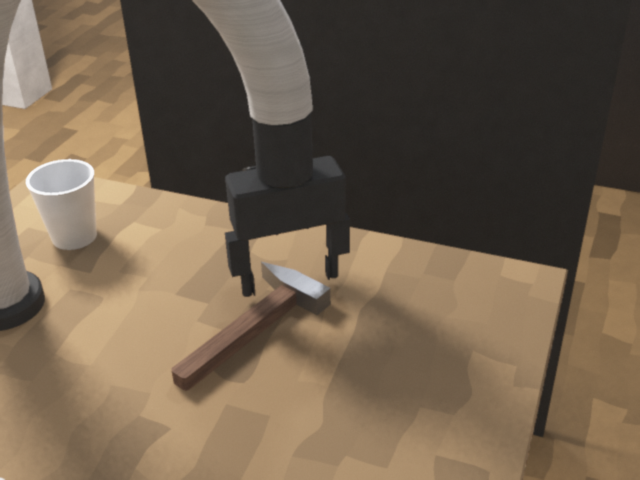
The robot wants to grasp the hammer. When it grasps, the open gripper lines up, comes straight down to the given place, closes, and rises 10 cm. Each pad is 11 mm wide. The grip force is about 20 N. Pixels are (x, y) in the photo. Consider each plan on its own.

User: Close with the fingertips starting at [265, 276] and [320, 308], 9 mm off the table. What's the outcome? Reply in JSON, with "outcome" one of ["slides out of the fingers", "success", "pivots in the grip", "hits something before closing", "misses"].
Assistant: {"outcome": "hits something before closing"}

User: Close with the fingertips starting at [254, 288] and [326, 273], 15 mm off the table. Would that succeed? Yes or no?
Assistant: Yes

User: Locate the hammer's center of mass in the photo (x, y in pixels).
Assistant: [291, 293]

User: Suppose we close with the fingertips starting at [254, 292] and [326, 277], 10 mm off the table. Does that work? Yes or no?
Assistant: Yes

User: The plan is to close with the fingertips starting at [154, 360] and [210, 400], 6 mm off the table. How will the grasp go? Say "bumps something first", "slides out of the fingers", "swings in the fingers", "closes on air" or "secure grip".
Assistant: swings in the fingers

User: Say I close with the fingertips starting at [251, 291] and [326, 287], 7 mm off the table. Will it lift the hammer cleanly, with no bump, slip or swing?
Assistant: Yes

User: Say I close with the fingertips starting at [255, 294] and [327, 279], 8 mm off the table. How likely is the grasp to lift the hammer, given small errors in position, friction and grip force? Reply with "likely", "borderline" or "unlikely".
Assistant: likely

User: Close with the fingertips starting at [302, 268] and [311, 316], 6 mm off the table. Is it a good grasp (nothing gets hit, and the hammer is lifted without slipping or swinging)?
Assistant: Yes.

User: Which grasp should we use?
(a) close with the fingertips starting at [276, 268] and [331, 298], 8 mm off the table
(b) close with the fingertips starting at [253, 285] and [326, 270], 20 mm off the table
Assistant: (b)
